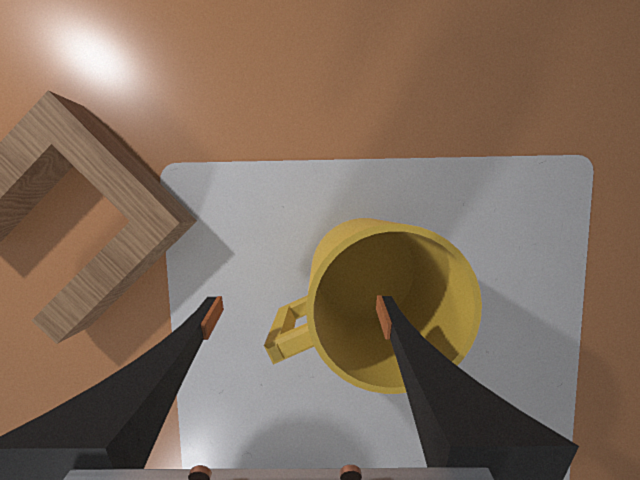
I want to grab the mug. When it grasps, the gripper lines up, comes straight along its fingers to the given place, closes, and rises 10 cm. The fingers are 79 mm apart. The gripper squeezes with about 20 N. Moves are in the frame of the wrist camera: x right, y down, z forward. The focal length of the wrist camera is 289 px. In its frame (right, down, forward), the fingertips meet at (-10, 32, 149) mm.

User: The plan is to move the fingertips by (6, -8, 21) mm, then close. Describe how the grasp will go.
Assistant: It's held firmly, and lifts cleanly.
